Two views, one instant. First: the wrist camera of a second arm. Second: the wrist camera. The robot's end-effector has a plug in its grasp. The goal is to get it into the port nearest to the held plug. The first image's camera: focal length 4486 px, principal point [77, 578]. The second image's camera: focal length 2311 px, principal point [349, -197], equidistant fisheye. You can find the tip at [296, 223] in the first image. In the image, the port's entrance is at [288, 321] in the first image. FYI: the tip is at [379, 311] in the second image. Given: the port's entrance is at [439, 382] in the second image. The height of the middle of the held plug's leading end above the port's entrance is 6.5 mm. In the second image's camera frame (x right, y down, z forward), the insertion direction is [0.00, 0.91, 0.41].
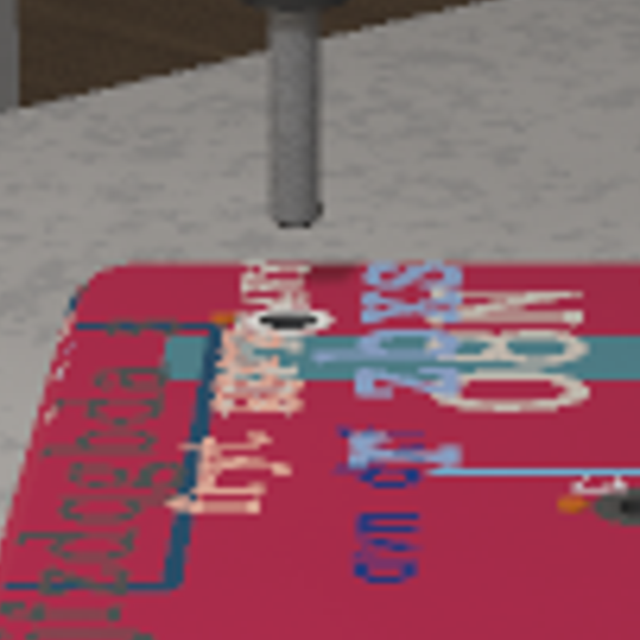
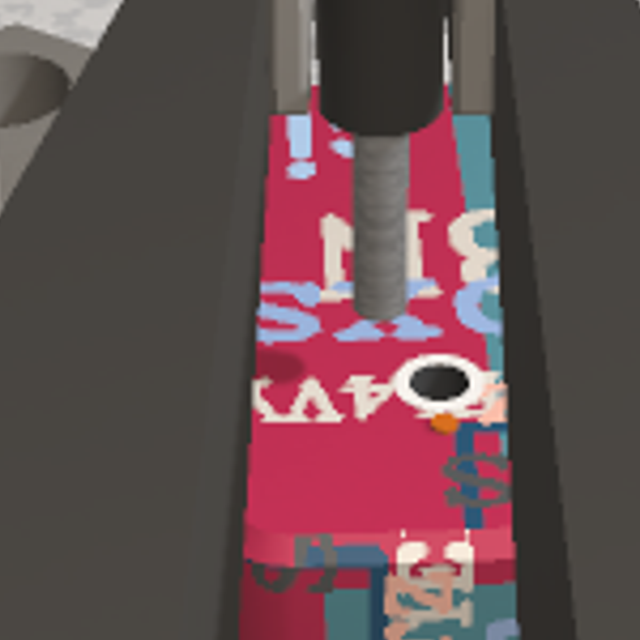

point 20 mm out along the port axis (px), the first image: [286, 70]
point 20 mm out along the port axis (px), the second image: [444, 160]
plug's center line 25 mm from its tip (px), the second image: [380, 15]
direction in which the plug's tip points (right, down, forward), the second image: [0.00, 0.91, 0.41]
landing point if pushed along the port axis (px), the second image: [379, 381]
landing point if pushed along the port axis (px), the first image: [296, 304]
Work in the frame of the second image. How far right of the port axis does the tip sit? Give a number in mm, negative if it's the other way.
-4.5
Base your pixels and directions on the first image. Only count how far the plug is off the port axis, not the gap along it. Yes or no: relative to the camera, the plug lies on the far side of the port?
Yes
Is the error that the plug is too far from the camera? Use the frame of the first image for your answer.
Yes
